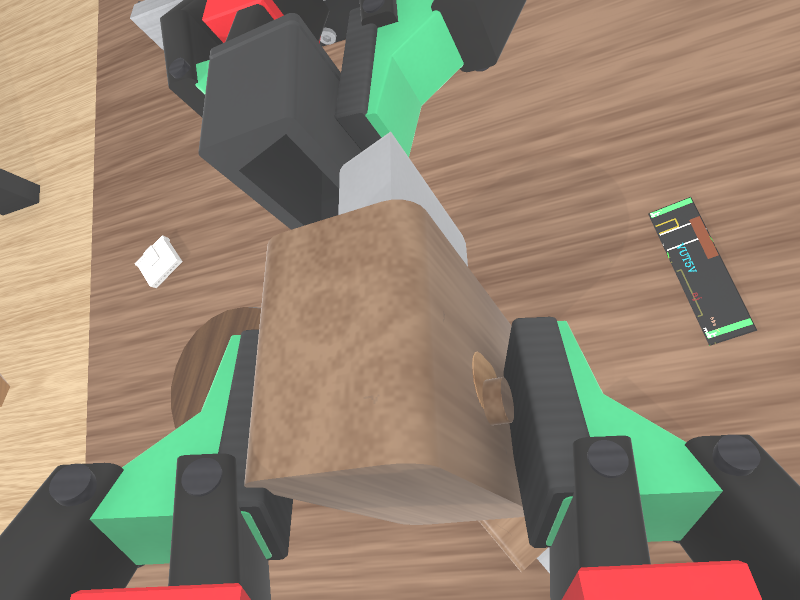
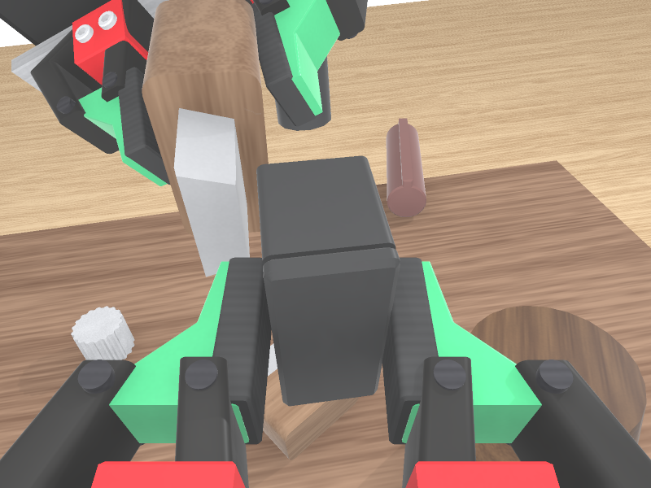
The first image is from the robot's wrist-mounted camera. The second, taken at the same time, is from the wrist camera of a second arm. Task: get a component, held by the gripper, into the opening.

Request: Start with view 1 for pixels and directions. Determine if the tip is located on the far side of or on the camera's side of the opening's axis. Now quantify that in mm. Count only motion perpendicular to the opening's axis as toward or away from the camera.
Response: Camera's side, 9.6 mm

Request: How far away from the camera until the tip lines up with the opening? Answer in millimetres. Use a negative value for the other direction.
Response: 9.6

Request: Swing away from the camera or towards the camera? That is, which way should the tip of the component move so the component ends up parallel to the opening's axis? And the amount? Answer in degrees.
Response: Towards, 3°

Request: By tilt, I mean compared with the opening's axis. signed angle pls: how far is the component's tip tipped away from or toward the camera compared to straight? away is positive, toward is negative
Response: +3°

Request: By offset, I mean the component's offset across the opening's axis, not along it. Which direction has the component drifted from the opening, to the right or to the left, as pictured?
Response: It has drifted to the right.

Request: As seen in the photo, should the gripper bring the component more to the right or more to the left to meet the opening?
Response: It should bring it more to the left.
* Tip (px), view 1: [404, 198]
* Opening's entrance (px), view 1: [312, 200]
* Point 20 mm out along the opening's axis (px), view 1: [310, 292]
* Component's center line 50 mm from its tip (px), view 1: [413, 486]
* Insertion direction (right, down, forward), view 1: [-0.05, -0.91, 0.41]
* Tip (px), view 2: [217, 230]
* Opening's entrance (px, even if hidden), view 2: [314, 244]
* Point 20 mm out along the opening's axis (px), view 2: [304, 181]
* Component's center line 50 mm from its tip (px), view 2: [218, 93]
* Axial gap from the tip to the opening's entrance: 6.2 mm
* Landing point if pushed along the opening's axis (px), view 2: [217, 252]
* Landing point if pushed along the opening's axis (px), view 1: [402, 169]
